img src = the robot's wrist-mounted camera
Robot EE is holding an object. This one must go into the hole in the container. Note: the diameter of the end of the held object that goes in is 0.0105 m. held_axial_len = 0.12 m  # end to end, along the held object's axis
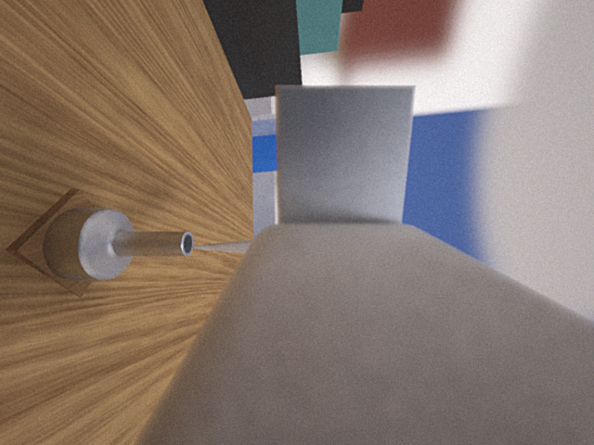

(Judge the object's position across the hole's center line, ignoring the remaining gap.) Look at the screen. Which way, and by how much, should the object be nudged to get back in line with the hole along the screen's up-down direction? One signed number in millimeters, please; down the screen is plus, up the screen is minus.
-2.2 mm
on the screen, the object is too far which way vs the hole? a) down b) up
a
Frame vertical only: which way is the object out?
Toward the bottom
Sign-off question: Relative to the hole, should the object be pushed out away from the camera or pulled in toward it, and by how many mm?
Out away from the camera, 5.3 mm
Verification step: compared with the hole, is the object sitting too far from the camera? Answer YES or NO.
NO
